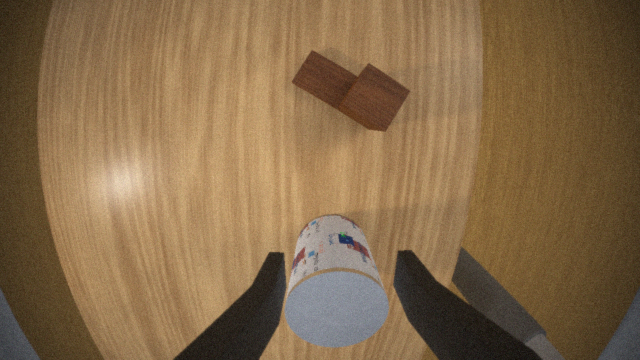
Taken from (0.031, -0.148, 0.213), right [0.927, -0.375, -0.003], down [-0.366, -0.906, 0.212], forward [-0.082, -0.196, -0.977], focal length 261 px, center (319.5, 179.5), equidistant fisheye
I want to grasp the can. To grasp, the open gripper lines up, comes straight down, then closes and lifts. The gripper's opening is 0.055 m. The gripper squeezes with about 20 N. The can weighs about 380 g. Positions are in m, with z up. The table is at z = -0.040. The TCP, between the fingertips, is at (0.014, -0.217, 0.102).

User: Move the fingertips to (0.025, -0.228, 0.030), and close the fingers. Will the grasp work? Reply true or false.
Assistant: false

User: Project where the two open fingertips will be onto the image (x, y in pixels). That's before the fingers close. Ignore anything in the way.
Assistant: (317, 227) and (388, 226)
